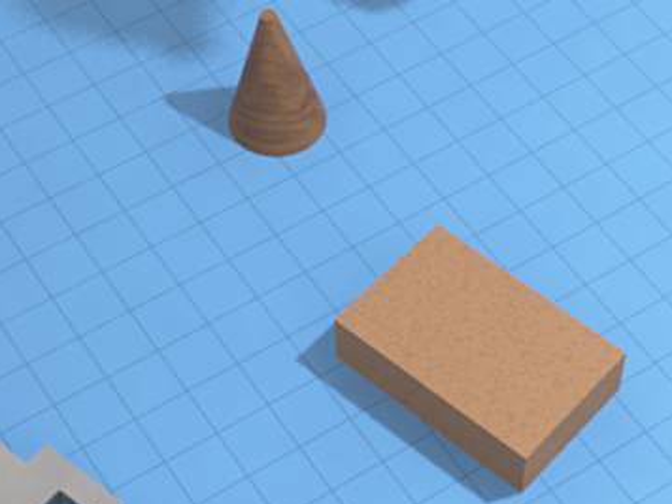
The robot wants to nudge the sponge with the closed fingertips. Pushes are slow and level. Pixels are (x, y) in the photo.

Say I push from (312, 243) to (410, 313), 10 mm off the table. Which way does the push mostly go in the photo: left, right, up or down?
right

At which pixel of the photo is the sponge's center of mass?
(478, 355)

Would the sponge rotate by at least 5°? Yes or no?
No
